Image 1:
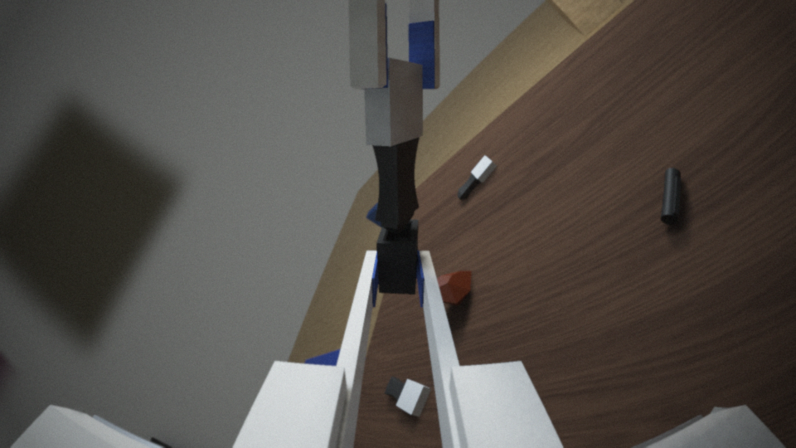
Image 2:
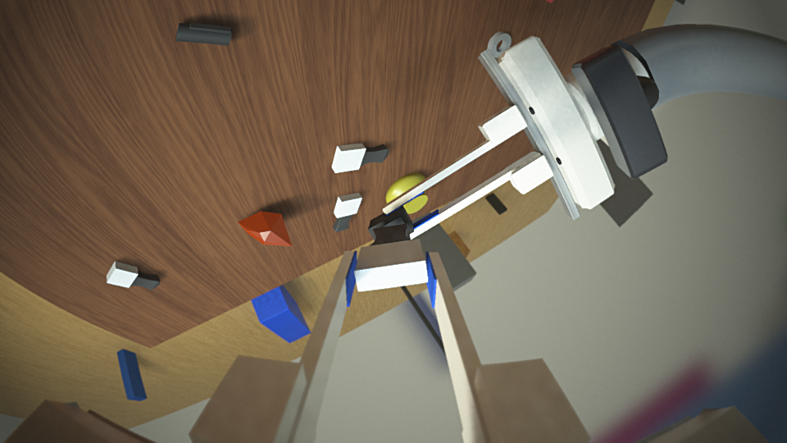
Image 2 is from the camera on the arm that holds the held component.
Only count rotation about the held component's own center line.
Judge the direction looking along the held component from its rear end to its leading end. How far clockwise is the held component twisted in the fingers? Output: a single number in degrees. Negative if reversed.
-9
